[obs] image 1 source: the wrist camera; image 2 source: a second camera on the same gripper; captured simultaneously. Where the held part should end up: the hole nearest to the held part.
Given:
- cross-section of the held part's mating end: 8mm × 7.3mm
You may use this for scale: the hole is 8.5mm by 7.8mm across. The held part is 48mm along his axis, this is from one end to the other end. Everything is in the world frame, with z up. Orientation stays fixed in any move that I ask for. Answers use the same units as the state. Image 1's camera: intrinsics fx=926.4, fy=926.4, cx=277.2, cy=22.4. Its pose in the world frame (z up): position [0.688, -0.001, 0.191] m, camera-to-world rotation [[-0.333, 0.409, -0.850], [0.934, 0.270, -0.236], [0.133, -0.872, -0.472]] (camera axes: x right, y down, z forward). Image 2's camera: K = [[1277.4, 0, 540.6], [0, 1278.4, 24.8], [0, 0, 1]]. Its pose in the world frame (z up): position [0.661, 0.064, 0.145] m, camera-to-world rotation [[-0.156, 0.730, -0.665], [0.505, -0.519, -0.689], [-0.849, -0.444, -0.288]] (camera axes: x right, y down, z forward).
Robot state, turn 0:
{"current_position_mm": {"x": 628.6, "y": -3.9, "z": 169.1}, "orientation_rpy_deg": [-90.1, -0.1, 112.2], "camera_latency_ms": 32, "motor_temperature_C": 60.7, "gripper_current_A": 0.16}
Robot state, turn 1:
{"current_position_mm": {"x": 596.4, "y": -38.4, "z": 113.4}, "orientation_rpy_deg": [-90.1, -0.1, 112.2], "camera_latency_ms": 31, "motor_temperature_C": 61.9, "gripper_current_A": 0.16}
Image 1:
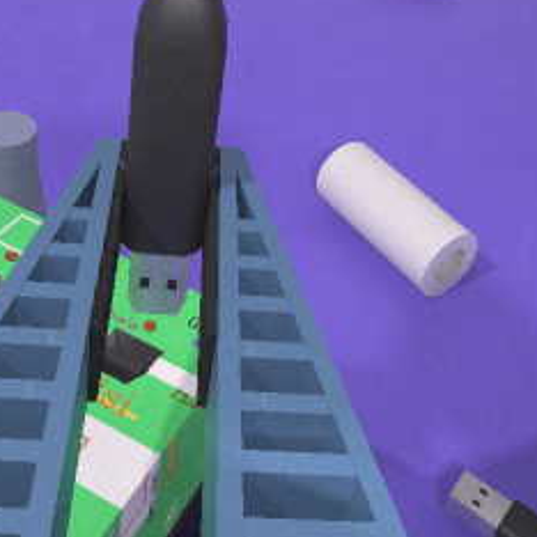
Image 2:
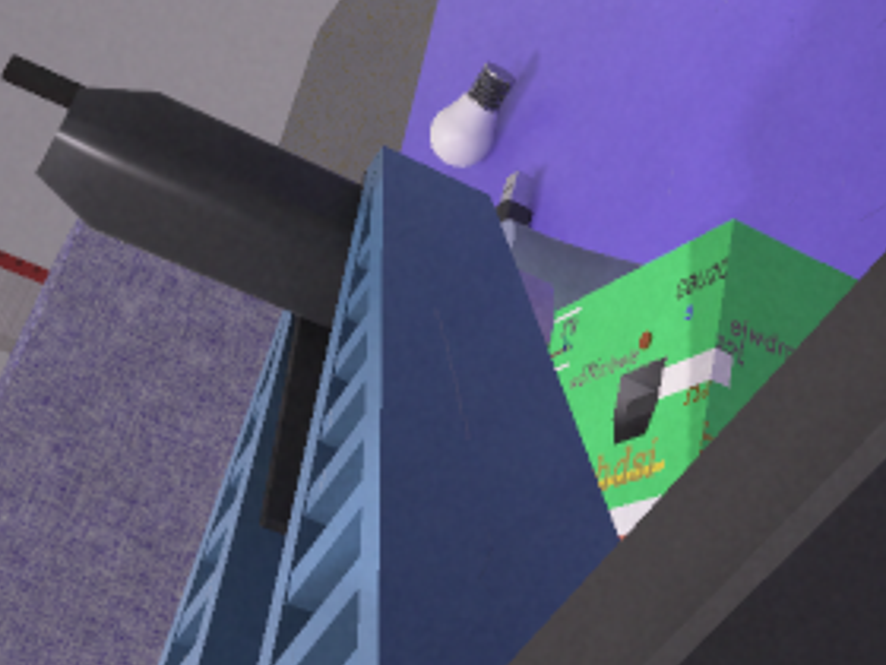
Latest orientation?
[-90.1, -0.1, 112.2]
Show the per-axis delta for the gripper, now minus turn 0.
{"x": -32.2, "y": -34.5, "z": -55.7}
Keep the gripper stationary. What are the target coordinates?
{"x": 596.4, "y": -38.4, "z": 113.4}
